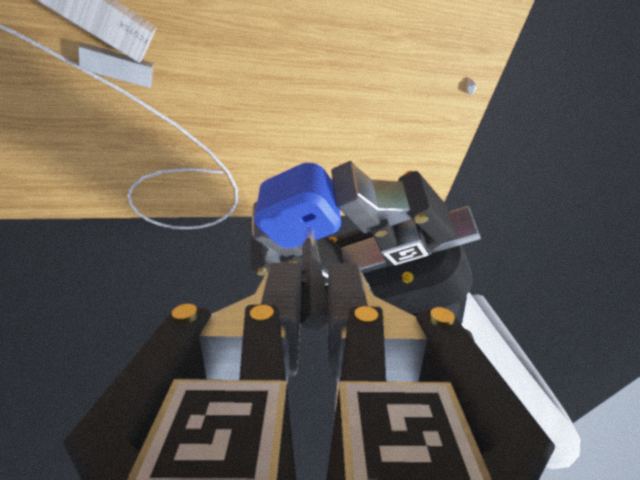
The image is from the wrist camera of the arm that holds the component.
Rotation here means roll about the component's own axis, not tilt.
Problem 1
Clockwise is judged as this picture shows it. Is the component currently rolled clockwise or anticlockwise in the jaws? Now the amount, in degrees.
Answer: 28° clockwise
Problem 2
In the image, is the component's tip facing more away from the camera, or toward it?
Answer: Away
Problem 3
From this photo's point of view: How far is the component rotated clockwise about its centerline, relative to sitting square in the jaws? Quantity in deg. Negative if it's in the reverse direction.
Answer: 28
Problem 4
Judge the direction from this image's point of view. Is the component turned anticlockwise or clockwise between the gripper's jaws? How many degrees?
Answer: 28° clockwise
